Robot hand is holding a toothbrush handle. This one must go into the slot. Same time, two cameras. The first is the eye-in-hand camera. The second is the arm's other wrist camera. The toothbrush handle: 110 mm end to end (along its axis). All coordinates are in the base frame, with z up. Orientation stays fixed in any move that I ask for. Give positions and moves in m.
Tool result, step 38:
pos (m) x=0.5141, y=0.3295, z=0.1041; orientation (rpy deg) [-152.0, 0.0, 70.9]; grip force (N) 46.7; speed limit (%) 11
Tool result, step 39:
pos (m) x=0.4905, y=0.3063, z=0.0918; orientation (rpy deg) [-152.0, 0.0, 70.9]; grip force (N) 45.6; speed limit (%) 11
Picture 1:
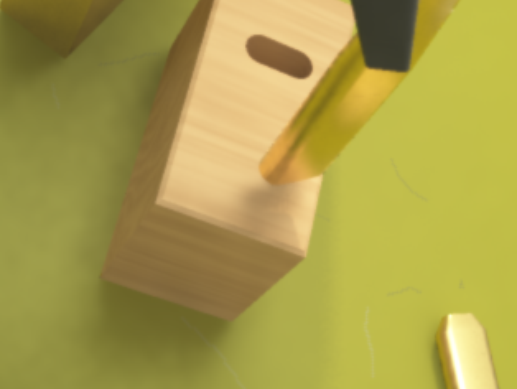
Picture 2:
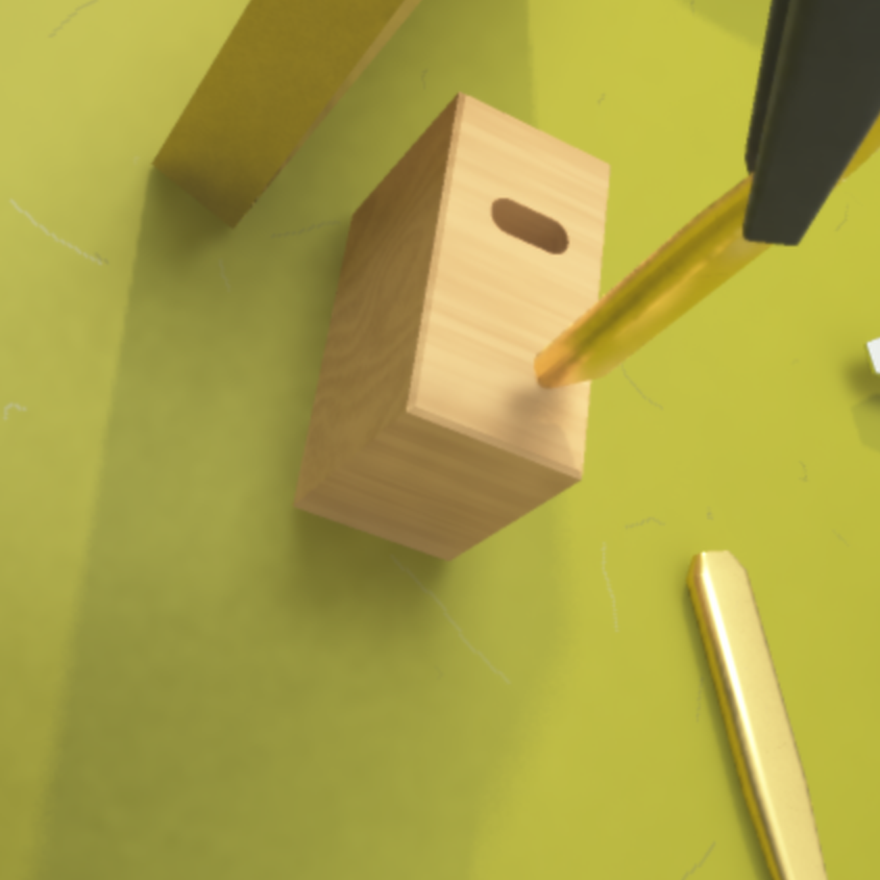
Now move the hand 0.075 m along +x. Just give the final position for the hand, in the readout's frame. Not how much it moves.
x=0.5655, y=0.3063, z=0.0918
